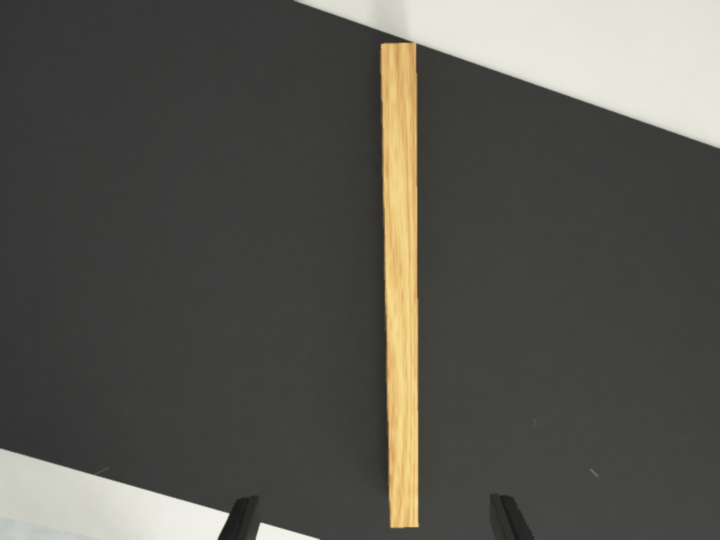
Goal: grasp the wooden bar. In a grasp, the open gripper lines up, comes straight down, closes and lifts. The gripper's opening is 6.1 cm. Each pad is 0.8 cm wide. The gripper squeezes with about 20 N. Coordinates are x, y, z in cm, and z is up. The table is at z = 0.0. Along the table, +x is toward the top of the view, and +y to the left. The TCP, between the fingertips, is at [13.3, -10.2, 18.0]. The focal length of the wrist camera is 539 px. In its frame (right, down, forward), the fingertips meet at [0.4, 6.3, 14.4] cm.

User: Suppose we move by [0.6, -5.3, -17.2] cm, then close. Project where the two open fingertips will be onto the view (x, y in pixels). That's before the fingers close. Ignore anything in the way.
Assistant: [409, 299] and [517, 297]

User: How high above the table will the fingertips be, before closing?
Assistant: 0.8 cm

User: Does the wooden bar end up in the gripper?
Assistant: No.
